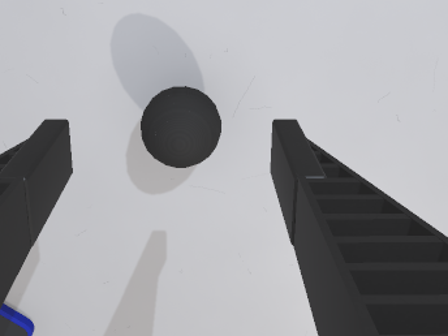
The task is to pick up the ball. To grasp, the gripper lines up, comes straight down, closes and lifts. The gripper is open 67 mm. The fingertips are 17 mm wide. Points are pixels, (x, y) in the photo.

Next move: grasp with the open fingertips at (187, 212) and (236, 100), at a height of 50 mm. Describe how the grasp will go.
The fingers miss it, and close on air.
